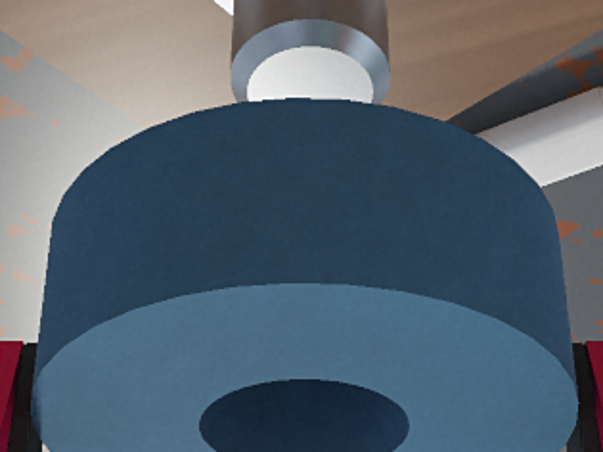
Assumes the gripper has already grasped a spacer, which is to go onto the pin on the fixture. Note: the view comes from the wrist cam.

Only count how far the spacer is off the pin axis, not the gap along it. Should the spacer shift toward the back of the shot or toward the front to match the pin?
Toward the back
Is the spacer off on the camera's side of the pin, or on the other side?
the camera's side
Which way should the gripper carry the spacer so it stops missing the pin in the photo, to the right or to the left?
It should carry it to the right.
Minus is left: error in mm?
-1 mm
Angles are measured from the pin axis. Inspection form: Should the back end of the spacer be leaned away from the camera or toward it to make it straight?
The back end should be leaned 3.4° toward the camera.
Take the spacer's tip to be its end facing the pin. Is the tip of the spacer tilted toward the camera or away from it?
toward
